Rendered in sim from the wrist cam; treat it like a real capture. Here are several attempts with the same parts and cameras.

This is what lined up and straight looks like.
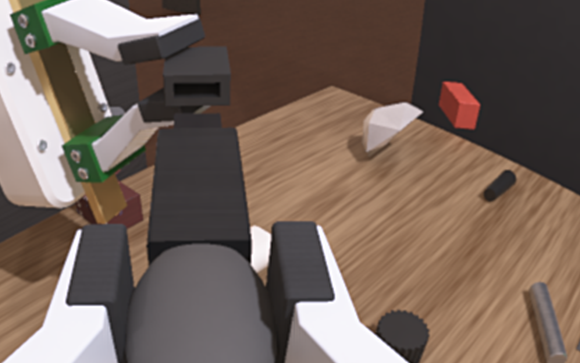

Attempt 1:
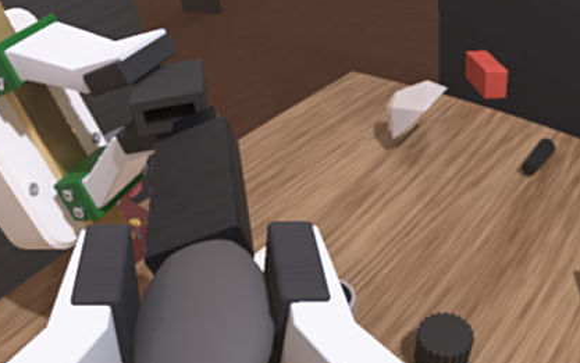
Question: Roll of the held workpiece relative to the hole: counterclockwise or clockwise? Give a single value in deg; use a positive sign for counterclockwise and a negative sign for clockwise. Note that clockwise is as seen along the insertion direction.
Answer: 15

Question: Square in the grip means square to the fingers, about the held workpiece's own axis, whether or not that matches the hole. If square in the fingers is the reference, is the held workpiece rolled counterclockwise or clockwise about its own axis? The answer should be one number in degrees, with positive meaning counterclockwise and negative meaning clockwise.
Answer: 24

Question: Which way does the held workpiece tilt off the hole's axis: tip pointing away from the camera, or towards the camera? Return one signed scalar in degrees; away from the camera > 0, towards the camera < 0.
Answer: 0

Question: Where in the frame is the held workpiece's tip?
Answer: x=195, y=118

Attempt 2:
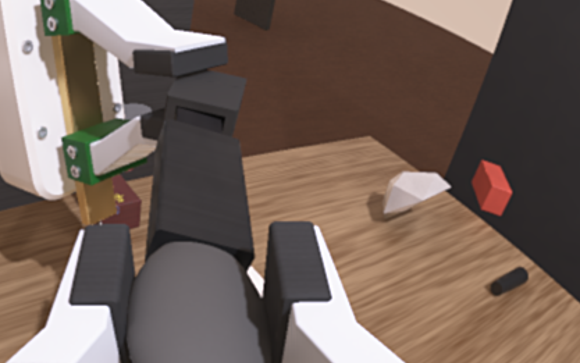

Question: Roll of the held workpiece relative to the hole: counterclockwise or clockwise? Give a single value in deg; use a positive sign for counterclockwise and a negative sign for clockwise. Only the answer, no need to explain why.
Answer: -10

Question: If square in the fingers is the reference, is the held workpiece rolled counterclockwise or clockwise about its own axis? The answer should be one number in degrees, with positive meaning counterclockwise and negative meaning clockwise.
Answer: -20

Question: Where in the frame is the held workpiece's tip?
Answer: x=197, y=118

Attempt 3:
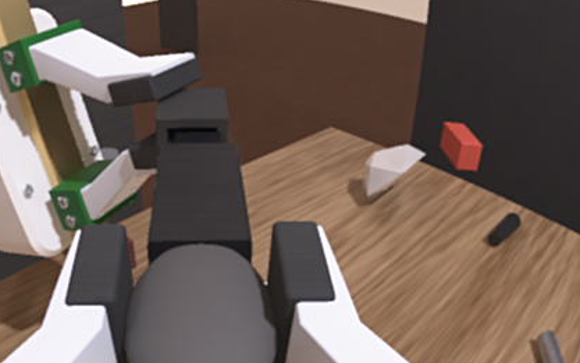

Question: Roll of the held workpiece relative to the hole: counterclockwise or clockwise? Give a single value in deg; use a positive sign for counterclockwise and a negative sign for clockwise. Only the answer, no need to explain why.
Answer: 1

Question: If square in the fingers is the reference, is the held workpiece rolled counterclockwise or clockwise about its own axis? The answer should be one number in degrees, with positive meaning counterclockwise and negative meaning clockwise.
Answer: 0

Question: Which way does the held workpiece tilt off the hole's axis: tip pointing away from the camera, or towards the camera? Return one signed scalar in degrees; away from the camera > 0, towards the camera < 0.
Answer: 1

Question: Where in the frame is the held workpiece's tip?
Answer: x=198, y=137

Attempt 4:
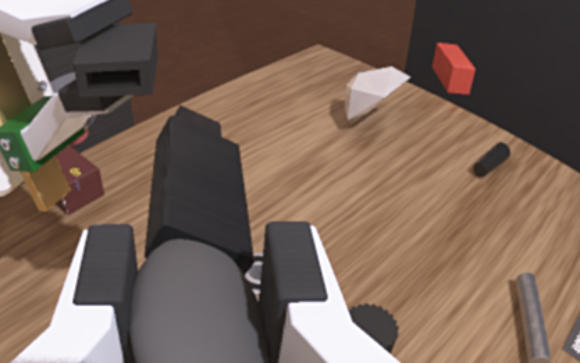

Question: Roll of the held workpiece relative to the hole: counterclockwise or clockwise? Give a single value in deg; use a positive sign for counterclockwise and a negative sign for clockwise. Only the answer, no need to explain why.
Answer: -28

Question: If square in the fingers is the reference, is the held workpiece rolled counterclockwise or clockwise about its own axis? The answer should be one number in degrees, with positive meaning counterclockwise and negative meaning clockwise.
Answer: -28

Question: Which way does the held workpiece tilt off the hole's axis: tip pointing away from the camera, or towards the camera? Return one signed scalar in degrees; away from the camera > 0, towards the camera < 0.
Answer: 6

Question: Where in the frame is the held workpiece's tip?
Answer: x=197, y=118

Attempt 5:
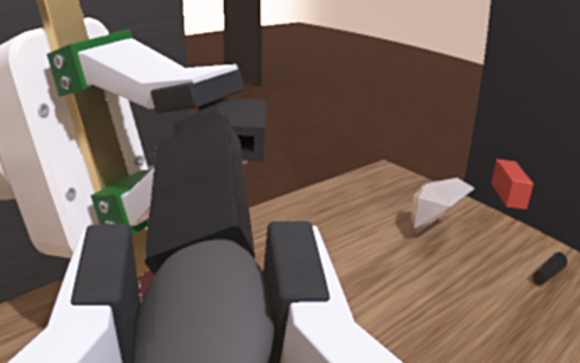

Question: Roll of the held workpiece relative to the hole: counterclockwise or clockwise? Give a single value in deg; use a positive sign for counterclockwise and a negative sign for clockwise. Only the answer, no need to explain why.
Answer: 25

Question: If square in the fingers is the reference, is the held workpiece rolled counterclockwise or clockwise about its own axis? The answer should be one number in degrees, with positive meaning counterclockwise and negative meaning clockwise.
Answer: 25

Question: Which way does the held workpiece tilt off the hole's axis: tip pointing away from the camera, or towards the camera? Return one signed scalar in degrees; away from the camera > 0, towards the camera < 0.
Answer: -6

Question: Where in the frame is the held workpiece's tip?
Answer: x=197, y=118
